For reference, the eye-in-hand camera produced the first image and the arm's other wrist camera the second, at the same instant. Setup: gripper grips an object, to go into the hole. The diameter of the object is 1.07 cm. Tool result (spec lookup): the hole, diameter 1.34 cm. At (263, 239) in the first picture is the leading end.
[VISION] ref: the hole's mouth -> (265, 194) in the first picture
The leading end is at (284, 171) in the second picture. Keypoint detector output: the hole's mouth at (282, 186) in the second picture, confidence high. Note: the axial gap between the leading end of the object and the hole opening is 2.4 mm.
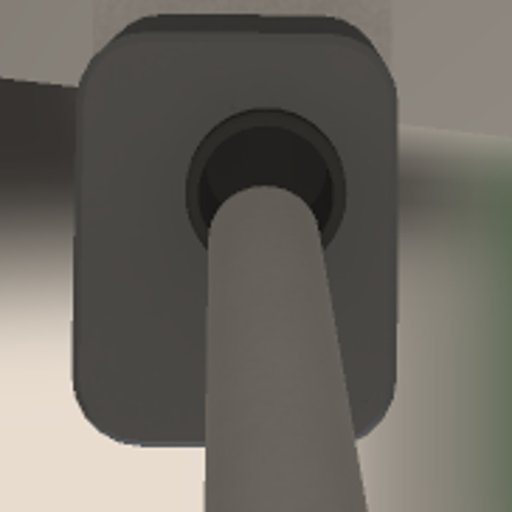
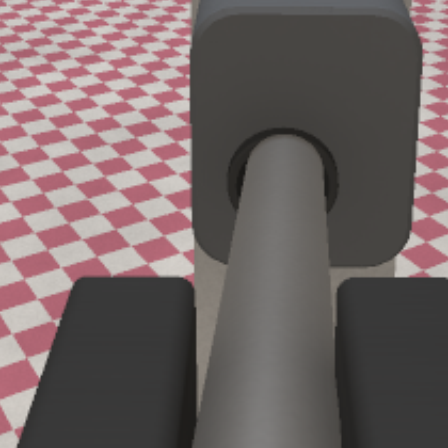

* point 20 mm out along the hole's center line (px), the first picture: (264, 250)
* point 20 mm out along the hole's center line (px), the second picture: (286, 266)
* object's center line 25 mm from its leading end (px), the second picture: (280, 237)
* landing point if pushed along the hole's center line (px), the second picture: (284, 163)
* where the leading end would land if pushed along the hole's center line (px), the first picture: (264, 232)

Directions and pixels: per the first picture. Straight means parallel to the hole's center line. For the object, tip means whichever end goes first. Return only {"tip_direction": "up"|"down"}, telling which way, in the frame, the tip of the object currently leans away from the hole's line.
{"tip_direction": "up"}

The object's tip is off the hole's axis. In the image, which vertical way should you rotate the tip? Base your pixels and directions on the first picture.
Down

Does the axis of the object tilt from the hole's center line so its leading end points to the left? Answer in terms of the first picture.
yes

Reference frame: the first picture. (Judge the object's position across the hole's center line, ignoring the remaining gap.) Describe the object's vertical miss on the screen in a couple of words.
Too far down

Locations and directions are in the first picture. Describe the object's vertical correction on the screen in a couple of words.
Move it up

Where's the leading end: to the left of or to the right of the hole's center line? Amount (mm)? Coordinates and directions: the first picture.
0.2 mm left
